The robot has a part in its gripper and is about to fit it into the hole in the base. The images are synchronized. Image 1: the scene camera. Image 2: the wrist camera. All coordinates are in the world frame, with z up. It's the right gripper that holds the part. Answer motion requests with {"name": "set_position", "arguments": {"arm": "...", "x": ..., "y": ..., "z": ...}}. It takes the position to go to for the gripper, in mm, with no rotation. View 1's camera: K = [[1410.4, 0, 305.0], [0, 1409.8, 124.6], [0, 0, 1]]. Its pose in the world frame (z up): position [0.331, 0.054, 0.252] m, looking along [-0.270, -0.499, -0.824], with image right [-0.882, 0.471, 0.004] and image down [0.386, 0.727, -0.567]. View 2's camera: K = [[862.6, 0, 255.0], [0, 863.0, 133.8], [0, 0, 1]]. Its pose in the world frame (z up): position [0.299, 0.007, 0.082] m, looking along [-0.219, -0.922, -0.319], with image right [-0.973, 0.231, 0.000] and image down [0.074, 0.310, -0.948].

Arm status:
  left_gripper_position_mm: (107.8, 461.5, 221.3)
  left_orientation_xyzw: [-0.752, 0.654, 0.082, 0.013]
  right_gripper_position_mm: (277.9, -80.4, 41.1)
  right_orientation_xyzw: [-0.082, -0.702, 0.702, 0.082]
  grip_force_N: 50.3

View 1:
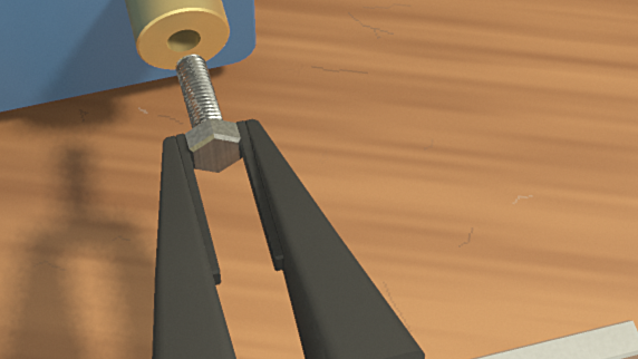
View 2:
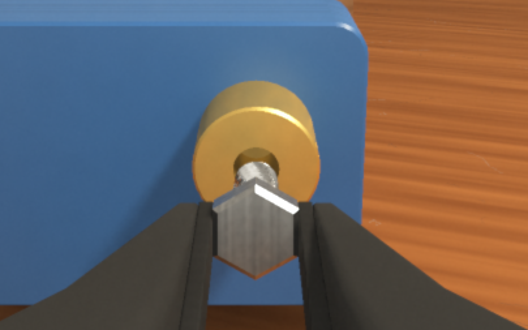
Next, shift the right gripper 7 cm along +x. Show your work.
Now at (277.9, -80.4, 41.1)
Move by (70.0, 0.0, 0.0)
x: 277.9 + 70.0 = 347.9
y: -80.4 + 0.0 = -80.4
z: 41.1 + 0.0 = 41.1
=> {"name": "set_position", "arguments": {"arm": "right", "x": 347.9, "y": -80.4, "z": 41.1}}
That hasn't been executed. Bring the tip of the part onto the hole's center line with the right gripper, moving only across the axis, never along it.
{"name": "set_position", "arguments": {"arm": "right", "x": 277.9, "y": -80.4, "z": 40.4}}
